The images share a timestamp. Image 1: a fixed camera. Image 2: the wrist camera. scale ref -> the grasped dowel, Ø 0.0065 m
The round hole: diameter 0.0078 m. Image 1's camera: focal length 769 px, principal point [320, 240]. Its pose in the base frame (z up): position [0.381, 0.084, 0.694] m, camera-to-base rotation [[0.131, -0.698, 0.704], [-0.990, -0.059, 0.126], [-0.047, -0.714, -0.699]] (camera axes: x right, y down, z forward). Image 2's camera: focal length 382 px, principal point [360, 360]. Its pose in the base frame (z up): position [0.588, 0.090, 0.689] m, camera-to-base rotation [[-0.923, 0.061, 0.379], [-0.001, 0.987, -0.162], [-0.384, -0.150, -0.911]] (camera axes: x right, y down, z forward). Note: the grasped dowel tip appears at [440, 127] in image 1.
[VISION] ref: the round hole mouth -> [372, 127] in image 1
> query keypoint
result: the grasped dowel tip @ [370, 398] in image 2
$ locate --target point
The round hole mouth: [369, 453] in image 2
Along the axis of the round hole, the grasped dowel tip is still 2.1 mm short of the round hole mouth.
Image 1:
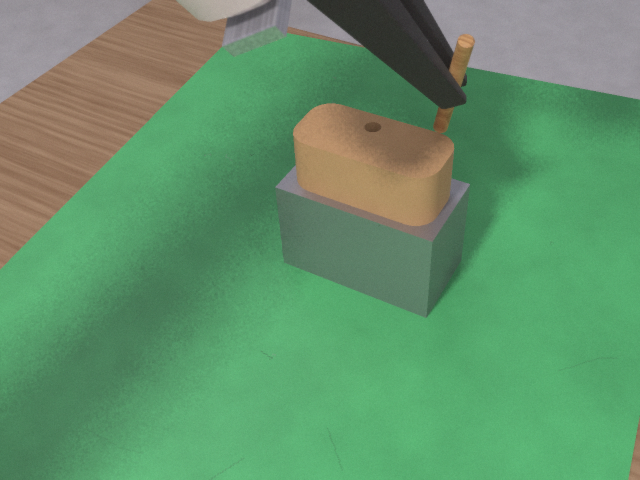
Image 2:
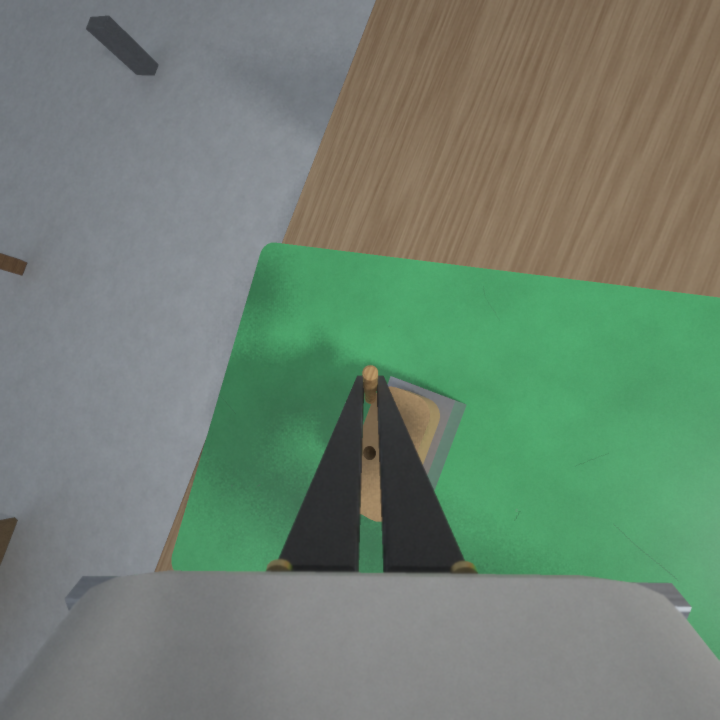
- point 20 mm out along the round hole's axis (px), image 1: [372, 89]
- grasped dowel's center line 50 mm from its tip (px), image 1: [460, 58]
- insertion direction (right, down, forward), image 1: [0.05, 0.71, 0.70]
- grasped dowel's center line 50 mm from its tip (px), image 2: [370, 378]
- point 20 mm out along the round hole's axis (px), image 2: [355, 455]
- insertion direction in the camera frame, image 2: [0.38, 0.15, 0.91]
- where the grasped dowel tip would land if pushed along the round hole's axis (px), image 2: [371, 398]
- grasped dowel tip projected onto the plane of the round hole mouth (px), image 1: [439, 131]
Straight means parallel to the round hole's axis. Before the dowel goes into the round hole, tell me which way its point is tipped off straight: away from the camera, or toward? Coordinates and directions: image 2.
Away
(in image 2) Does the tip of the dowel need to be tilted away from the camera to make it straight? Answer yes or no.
no
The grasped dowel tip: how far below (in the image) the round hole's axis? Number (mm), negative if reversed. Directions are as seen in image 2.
-30.4
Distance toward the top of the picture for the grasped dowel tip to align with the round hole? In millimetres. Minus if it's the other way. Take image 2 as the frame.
-30.4
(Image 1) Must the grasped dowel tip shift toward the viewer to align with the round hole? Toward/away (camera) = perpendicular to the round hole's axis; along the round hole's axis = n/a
no
